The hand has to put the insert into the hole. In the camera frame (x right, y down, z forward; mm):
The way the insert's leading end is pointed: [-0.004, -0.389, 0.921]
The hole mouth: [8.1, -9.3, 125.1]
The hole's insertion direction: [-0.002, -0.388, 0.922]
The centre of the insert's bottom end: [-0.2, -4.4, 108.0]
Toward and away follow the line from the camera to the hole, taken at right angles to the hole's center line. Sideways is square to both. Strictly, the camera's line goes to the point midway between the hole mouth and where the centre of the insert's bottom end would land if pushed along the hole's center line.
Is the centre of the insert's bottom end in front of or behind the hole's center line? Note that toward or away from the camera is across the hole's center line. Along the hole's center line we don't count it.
in front
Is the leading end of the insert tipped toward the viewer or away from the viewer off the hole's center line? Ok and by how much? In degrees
0 degrees
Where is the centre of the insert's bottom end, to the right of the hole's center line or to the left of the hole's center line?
left
